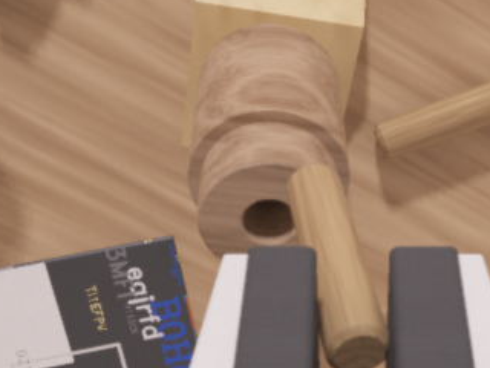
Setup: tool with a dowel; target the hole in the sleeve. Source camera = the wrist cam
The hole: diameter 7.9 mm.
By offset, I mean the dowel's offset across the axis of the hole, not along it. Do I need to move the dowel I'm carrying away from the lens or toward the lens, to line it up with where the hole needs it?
I need to move it away from the lens.
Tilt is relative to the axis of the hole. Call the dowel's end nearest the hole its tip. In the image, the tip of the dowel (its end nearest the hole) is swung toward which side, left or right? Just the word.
left
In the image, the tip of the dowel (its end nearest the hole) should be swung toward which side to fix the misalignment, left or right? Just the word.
right
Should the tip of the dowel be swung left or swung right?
It should be swung right.
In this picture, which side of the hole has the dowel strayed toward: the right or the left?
It has strayed toward the right.
